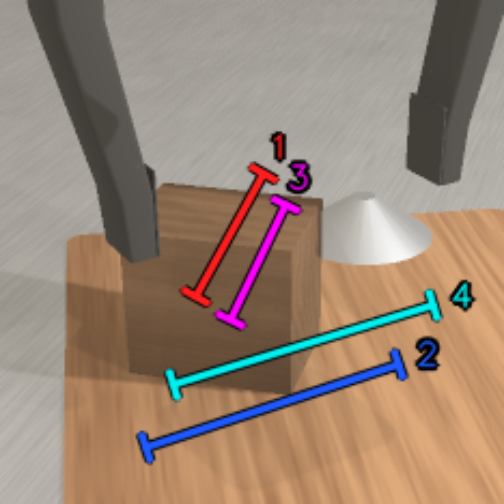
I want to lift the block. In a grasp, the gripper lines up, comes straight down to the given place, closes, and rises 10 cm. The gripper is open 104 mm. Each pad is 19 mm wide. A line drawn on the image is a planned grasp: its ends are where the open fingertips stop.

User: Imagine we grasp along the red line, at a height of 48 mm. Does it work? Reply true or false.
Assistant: true
